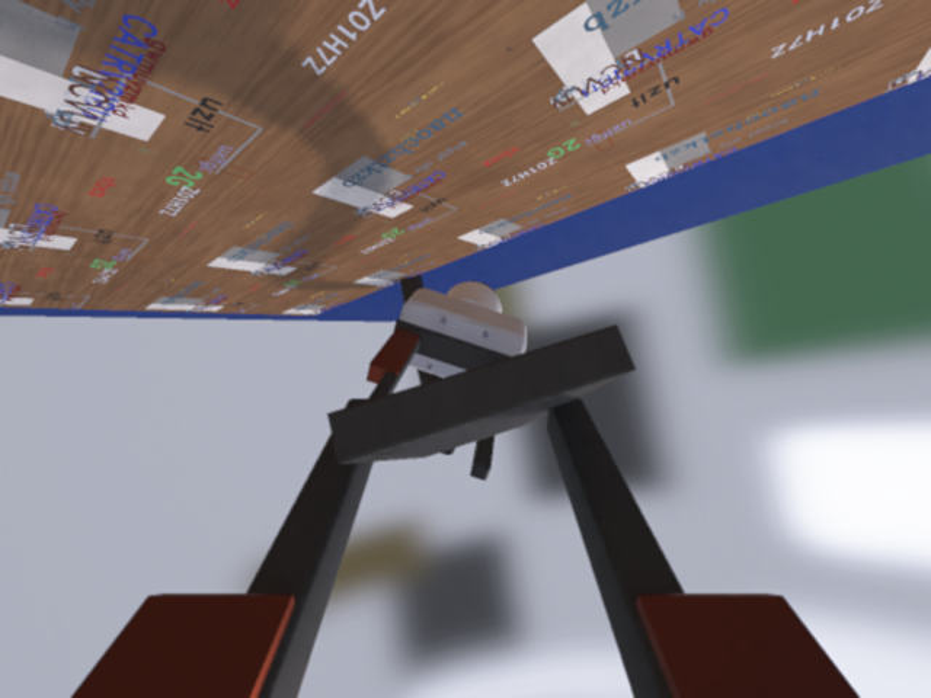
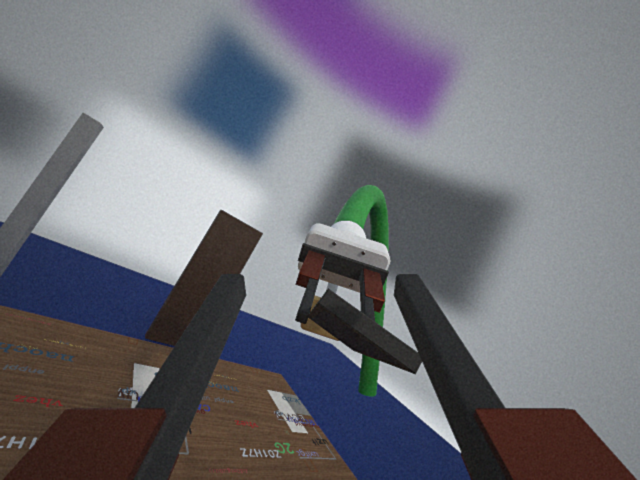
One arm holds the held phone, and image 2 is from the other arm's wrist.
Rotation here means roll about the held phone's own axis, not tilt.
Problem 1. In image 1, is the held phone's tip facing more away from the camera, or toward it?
Away
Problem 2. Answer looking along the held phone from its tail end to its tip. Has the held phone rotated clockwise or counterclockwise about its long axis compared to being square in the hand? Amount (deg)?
Counterclockwise, 17.4 degrees
